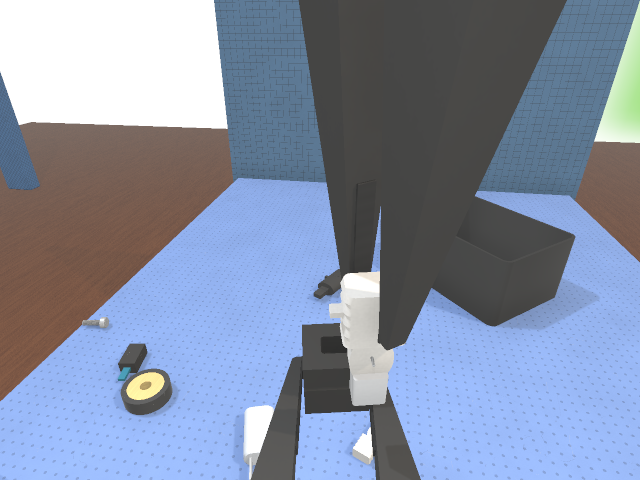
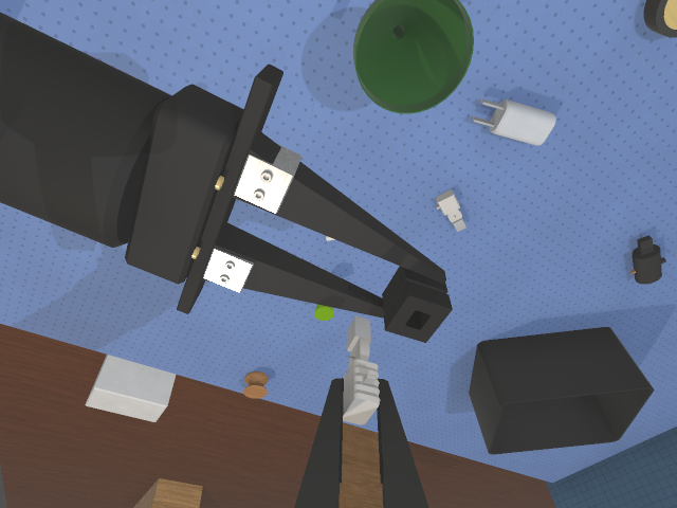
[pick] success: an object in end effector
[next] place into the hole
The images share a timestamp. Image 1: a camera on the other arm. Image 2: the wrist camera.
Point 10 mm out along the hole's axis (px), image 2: (421, 339)
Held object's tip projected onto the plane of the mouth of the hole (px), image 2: (358, 314)
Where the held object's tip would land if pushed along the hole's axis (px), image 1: (365, 407)
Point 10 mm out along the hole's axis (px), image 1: (335, 322)

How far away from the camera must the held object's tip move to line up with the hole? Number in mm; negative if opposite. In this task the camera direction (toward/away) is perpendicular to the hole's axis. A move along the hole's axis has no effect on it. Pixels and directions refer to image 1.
21.8

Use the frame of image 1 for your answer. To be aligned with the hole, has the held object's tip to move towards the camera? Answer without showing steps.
No
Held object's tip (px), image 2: (358, 324)

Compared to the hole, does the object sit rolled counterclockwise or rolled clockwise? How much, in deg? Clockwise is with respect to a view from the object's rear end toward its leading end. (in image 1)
Counterclockwise, 1°

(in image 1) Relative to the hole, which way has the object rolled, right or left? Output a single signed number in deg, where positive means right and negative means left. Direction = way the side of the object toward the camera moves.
1
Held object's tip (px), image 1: (366, 394)

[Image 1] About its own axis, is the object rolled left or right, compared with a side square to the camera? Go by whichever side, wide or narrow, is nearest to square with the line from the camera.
Right
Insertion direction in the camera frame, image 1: [0.02, 0.82, 0.57]
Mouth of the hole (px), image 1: (335, 344)

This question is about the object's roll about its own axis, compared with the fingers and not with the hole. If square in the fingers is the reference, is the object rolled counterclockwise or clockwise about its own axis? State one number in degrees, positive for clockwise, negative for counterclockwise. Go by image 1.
22
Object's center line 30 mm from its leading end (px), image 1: (374, 312)

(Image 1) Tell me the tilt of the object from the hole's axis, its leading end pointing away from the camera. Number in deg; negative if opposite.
0
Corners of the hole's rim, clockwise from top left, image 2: (415, 310), (431, 315), (420, 330), (404, 325)
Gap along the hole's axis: 5.5 mm
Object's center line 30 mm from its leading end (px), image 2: (359, 390)
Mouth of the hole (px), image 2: (417, 320)
